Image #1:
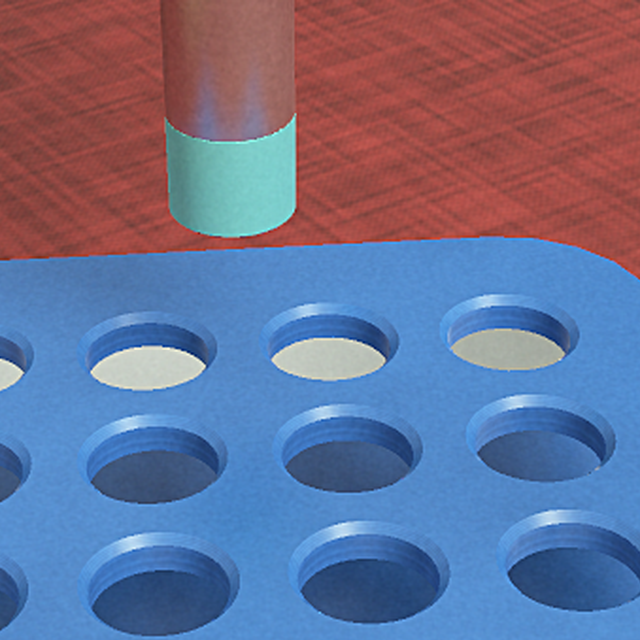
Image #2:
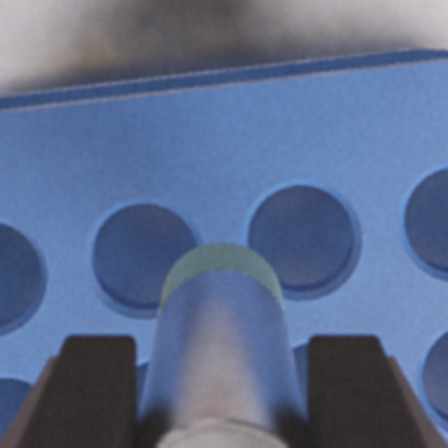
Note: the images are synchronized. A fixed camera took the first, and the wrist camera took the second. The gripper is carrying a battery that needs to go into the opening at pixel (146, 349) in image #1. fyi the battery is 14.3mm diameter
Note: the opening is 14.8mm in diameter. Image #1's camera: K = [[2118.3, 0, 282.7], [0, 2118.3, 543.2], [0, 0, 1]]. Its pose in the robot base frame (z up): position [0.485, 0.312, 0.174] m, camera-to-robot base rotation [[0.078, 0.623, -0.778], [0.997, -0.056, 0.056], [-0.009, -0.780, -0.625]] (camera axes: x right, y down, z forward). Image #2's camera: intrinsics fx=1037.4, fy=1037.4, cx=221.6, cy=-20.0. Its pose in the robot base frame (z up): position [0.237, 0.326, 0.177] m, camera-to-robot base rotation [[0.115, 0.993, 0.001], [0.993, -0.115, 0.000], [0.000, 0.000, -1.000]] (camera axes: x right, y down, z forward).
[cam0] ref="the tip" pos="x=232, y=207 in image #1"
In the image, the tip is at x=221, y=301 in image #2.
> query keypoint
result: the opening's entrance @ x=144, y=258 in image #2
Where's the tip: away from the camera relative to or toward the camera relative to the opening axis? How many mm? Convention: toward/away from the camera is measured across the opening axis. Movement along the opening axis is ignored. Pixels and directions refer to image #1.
Toward, 0.9 mm
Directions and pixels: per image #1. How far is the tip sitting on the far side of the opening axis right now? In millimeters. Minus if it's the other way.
-0.9
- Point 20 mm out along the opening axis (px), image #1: x=138, y=201
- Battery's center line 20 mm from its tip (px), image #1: x=228, y=43
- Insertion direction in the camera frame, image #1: [0.01, 0.78, 0.63]
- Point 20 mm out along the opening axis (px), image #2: x=131, y=304
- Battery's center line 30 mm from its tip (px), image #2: x=221, y=405
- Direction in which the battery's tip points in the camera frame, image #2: [0.00, 0.00, 1.00]
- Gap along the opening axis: 19.3 mm
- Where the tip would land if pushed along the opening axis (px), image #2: x=221, y=257
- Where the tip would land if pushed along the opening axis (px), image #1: x=236, y=350
